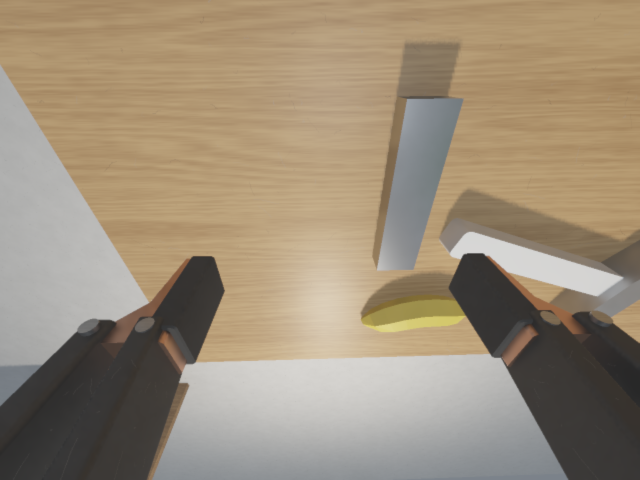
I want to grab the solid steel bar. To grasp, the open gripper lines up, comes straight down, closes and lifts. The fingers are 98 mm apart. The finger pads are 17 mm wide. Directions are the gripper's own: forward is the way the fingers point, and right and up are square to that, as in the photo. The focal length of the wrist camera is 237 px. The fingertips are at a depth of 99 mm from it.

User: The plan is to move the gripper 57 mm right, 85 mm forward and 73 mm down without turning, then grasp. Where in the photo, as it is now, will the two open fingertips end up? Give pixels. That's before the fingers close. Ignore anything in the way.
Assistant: (334, 268) and (444, 267)

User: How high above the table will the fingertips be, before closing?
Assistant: 12 mm

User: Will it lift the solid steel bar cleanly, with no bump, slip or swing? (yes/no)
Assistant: no

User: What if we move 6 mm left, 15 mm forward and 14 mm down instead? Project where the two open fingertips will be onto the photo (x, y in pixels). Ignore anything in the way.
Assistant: (224, 275) and (419, 272)

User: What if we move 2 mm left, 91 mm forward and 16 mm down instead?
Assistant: (260, 208) and (387, 207)

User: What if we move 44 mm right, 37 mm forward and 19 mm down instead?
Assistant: (323, 255) and (486, 253)

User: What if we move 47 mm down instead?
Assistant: (241, 340) and (425, 337)

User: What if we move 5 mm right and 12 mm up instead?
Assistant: (227, 250) and (478, 248)

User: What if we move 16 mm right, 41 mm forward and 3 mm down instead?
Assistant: (273, 228) and (444, 226)

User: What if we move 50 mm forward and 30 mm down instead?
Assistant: (255, 255) and (403, 254)

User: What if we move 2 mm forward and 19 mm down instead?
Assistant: (231, 302) and (439, 298)
